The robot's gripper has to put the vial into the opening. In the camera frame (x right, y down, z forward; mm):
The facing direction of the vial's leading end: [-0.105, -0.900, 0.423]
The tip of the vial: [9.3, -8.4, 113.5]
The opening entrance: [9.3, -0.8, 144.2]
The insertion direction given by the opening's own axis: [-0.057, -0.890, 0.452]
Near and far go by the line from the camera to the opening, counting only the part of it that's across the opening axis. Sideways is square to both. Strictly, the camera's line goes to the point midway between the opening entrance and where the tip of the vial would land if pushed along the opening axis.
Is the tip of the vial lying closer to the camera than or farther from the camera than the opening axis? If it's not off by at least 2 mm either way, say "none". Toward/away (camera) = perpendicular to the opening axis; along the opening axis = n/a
Closer
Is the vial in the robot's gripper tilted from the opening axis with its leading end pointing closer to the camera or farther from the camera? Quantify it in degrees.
2° closer
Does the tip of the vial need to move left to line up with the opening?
Yes
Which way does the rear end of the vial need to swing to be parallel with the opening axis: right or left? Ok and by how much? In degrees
3° left
